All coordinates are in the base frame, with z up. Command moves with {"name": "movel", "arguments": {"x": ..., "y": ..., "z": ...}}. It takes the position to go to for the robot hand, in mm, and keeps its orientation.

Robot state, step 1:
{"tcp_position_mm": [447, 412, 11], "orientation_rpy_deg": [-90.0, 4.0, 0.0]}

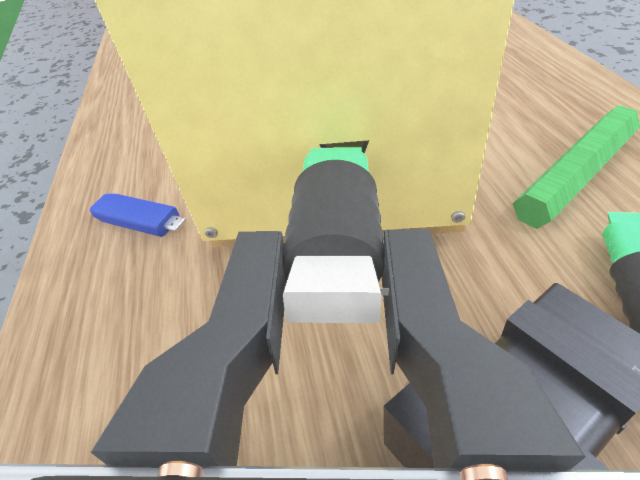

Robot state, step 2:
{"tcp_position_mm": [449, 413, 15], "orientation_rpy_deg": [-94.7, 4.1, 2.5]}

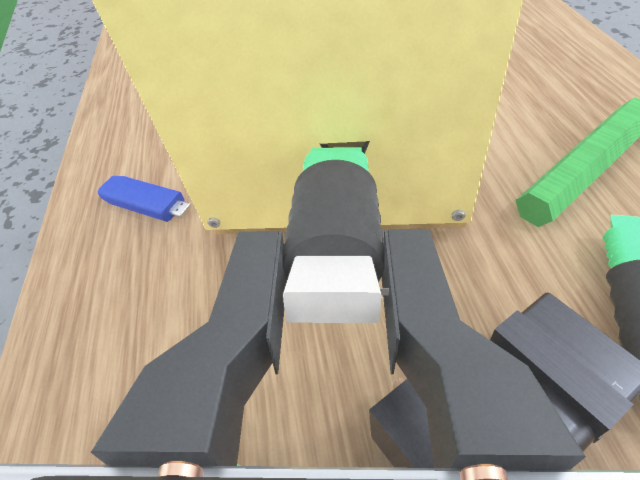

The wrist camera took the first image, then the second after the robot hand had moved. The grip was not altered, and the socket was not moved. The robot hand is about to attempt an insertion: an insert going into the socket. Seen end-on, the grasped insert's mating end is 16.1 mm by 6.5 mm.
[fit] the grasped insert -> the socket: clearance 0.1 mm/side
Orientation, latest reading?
[-94.7, 4.1, 2.5]
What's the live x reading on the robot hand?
449
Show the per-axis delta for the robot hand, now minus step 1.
[2, 1, 4]
